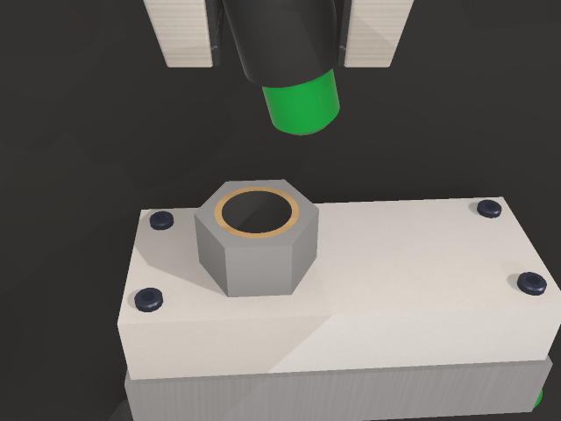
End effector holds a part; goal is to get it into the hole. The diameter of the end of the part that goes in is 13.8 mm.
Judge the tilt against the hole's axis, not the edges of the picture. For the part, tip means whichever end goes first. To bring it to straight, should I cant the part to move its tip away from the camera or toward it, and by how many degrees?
Tip toward the camera, 6°
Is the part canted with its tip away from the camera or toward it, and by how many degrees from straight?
Tip away from the camera, 6°
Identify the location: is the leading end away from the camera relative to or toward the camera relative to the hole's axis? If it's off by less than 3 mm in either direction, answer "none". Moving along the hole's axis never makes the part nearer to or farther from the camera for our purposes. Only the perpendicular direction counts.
away
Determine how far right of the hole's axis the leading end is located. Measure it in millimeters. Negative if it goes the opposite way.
10.2
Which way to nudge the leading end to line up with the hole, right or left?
left
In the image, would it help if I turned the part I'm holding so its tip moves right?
No
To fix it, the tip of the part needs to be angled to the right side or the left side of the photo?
It needs to be angled to the left side.
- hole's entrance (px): (256, 211)
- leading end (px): (307, 120)
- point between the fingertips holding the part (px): (278, 33)
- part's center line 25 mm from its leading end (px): (279, 3)
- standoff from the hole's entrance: 15.2 mm
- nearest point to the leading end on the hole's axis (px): (254, 146)
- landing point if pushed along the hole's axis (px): (305, 182)
